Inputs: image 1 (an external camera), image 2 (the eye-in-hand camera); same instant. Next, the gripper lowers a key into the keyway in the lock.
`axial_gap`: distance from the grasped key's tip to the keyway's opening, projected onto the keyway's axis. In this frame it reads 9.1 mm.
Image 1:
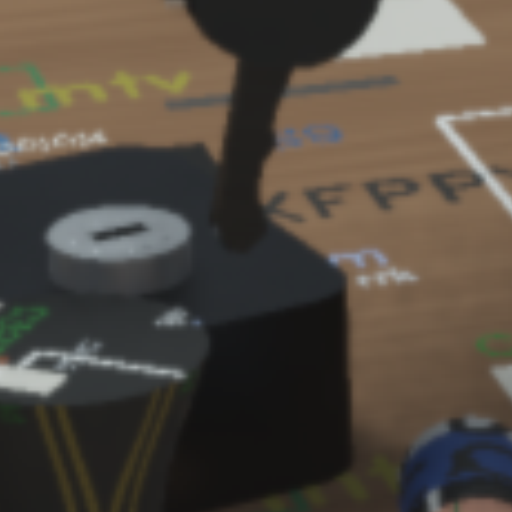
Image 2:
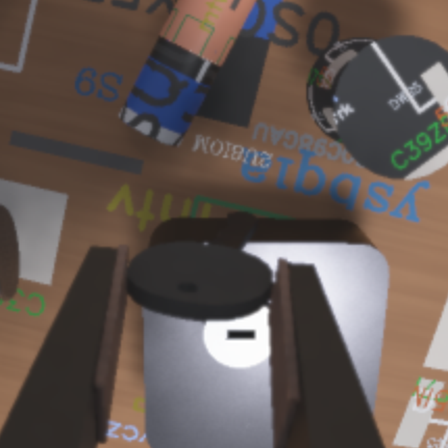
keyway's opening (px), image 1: (118, 232)
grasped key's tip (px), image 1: (234, 250)
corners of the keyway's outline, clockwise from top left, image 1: (86, 234), (140, 223), (150, 230), (96, 242)
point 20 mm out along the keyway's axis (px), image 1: (110, 88)
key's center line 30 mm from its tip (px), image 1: (276, 13)
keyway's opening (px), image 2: (240, 334)
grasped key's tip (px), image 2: (245, 216)
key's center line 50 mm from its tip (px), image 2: (178, 309)
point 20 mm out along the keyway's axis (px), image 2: (245, 368)
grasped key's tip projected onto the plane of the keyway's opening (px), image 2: (242, 207)
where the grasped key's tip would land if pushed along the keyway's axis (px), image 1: (237, 317)

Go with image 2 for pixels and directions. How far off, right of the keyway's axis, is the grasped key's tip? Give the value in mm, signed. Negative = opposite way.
6.3

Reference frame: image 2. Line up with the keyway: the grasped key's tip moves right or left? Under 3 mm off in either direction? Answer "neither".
left

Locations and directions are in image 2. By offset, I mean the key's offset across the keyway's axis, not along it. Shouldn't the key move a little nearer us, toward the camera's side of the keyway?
No

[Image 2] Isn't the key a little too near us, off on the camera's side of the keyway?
Yes

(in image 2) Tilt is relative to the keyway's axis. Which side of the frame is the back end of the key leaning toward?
Left

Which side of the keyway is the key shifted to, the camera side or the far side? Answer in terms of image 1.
The camera side, 30.1 mm.

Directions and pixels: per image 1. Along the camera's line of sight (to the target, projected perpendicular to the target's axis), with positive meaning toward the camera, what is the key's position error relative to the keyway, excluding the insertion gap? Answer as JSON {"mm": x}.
{"mm": 30.1}

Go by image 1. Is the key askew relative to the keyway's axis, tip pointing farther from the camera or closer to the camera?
closer

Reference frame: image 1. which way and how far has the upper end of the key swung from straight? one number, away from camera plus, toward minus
+12°
